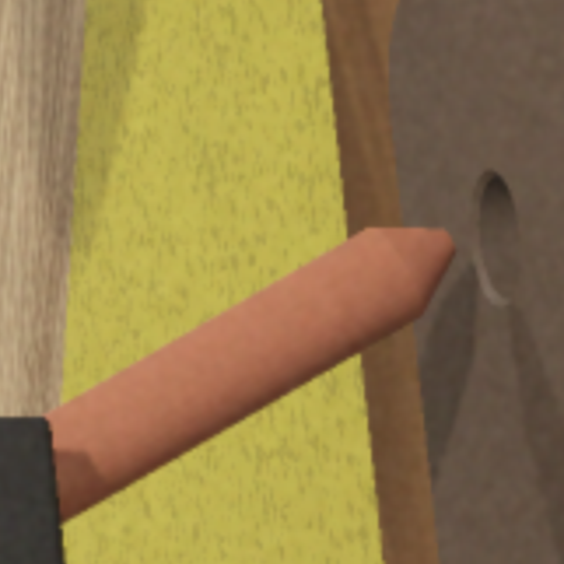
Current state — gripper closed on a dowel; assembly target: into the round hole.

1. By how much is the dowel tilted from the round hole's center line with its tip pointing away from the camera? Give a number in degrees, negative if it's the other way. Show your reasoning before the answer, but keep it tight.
If it were straight, the dowel would be seen about 71° from end-on
It's seen about 75° from end-on
Its tail end leans 75 - 71 = 4° away from the camera, so its tip points toward the camera
Answer: -4

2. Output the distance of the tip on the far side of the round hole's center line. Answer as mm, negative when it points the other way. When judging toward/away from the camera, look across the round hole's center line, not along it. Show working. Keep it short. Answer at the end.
Tip at [448, 241], round hole at [494, 238]
Gap along the axis ≈ 1.9 mm
Pushed straight in, it lands at [490, 236]
Its miss has a component of 4.2 px away from the camera
Scale that way ≈ 8.04 px/mm
Offset = 4.2 / 8.04 = 0.5 mm
Answer: 0.5

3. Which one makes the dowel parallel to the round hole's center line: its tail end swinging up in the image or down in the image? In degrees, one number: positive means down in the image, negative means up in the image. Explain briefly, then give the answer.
Tip at [448, 241]
10 mm back along its center line: [254, 353]
If it were straight, that would be at [230, 266]
The difference has a component of 90.1 px down in the image
At about 22.71 px/mm, that's 90.1 / 22.71 = 4.0 mm
Its tail end leans asin(4.0 / 10) = 24° that way, so its tip points up in the image
Answer: -24
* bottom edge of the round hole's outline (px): [500, 299]
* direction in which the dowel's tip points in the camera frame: [0.87, -0.50, 0.02]
